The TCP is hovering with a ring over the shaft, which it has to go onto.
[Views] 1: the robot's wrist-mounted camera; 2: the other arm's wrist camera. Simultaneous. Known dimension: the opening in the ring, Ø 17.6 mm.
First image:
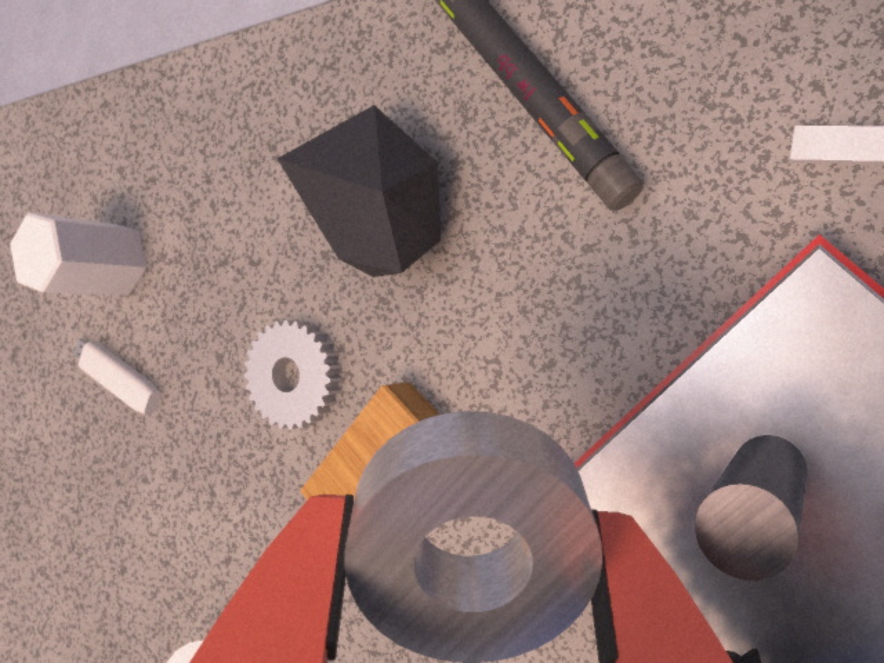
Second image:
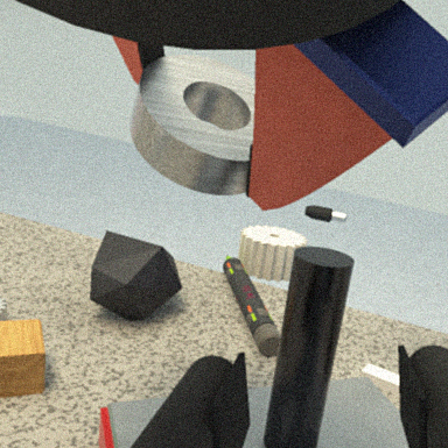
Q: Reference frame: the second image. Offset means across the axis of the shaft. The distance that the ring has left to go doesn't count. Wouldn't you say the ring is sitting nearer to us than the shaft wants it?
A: No

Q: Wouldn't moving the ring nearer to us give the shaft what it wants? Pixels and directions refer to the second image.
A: Yes

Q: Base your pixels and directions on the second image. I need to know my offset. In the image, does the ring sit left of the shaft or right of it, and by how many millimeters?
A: Left of it, 35.2 mm

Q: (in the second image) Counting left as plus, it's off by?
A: 35.2 mm

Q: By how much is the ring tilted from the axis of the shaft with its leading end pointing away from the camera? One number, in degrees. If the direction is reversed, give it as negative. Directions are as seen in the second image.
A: 32

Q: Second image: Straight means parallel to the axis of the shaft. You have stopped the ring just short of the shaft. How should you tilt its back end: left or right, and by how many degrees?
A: Left, 15°

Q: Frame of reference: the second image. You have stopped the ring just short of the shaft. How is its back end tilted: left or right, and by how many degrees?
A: Right, 15°

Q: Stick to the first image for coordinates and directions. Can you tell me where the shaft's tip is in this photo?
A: (744, 532)

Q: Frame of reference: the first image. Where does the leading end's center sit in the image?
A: (469, 512)

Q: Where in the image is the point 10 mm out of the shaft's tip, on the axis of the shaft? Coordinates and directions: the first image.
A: (738, 549)

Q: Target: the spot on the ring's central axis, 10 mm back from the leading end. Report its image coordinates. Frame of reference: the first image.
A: (472, 552)

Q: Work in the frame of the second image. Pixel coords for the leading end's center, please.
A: (203, 142)

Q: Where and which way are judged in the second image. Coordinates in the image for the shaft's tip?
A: (324, 256)

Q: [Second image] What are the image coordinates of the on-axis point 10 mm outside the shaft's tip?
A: (331, 219)

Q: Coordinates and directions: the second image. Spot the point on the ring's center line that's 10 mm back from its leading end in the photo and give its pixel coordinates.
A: (214, 114)

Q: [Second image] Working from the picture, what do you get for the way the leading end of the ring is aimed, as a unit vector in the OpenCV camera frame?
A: [-0.44, 0.56, 0.70]

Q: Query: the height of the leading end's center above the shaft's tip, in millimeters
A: 21.1 mm

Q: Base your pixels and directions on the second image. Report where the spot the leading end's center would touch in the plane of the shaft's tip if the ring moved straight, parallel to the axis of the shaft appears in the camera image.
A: (196, 217)

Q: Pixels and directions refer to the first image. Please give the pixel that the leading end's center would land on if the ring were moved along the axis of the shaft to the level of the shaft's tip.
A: (517, 486)
